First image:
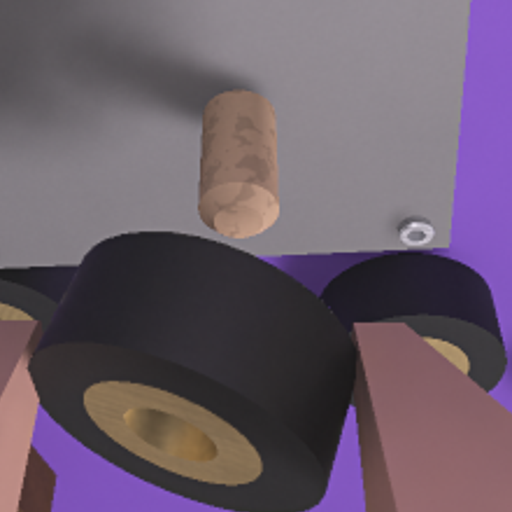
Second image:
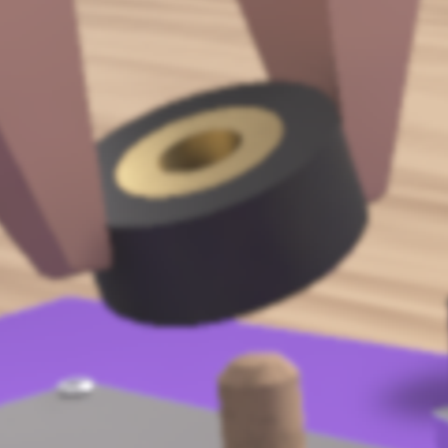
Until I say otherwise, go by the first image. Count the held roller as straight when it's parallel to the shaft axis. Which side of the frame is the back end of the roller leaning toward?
Left
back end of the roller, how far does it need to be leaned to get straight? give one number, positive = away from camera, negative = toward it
-5°
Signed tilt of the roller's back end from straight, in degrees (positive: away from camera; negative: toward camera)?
+5°
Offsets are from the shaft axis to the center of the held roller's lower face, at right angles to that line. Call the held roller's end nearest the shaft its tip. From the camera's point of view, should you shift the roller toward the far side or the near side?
The near side
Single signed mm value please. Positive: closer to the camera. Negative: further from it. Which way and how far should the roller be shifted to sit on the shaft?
2
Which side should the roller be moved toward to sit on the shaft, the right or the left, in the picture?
right
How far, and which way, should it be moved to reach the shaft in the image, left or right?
2 mm right
